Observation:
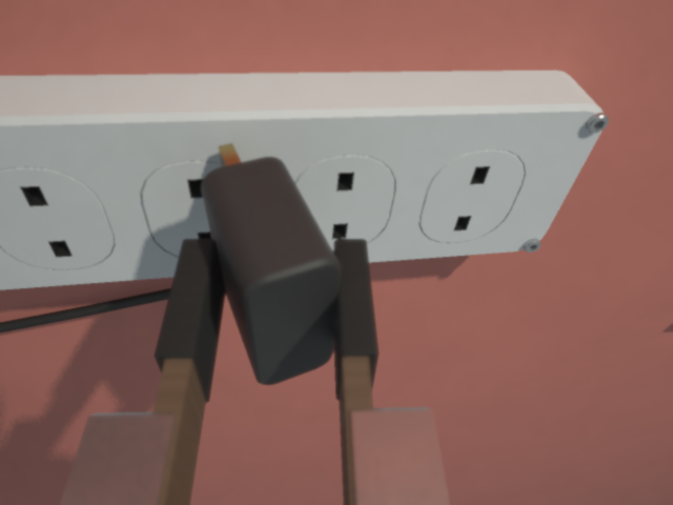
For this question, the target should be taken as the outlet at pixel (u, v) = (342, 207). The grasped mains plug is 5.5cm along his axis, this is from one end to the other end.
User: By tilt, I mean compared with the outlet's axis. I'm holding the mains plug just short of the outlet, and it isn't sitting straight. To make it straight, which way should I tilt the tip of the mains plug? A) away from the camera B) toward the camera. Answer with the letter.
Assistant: A
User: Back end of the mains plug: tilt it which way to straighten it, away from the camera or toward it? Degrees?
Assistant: Toward the camera, 3.3°
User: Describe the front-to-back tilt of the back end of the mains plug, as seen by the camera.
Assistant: Leaning away from the camera
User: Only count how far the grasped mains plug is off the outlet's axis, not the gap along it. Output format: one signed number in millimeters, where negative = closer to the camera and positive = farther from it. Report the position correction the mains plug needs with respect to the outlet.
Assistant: 19
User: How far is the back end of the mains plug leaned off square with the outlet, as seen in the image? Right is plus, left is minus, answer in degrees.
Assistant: 14.2°
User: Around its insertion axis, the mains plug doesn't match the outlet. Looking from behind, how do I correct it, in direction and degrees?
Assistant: Clockwise by 2.0°
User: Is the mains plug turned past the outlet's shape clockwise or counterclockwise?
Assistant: counterclockwise
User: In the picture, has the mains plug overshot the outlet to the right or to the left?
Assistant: It has overshot to the left.
